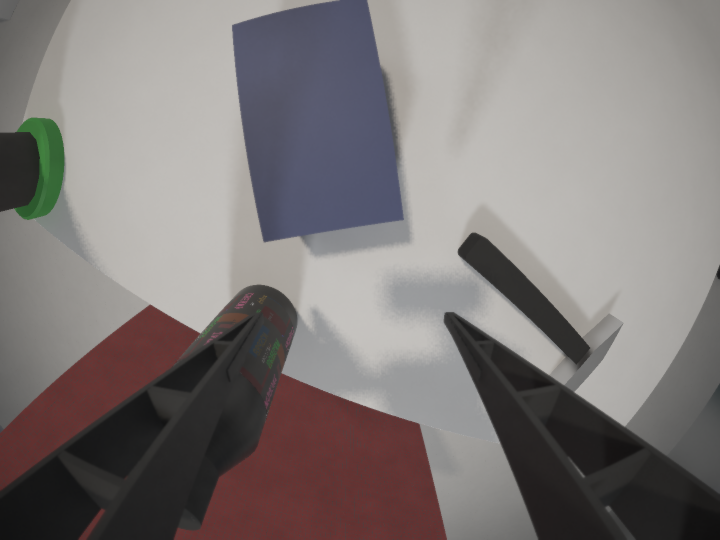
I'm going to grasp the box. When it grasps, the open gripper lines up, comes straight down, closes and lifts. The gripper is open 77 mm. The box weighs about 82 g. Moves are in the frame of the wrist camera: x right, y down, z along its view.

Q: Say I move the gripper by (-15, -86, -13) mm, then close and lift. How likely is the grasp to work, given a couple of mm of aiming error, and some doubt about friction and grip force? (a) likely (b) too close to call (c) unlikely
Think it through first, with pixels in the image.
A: Open fingertips: (230, 118) and (411, 112)
Their height above the table: 50 mm
Way in: clear.
The fingers overlap it by 7 mm from their tips.
Width at the pads: 59 mm
Once gripped, the pads press on it about 10° from head-on.
Weight: about 82 g
Center of mass: (319, 122), 2 mm horizontally from the middle of where it's gripped
The pads can hold that.
Answer: a

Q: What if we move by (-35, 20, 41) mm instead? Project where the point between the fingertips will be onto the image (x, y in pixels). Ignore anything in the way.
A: (292, 341)

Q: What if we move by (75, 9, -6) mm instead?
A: (524, 335)

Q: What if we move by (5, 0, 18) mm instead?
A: (364, 312)

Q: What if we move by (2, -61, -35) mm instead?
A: (359, 140)
